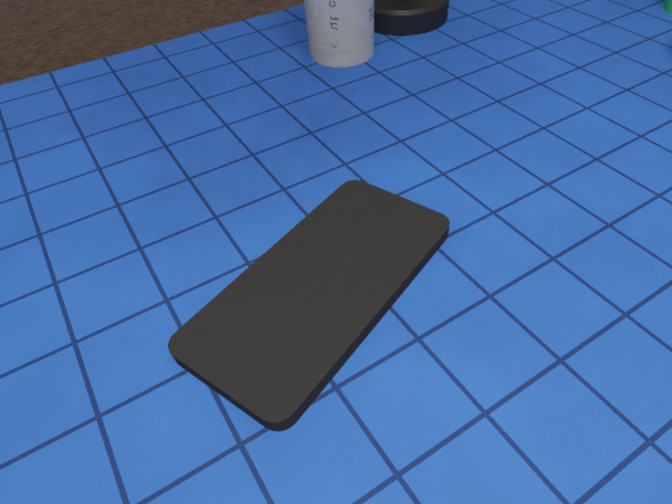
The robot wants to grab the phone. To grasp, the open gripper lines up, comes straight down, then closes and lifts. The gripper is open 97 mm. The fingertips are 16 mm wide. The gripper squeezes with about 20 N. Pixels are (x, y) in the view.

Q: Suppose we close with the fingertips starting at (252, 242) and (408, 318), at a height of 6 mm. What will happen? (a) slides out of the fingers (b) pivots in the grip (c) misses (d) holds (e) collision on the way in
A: d
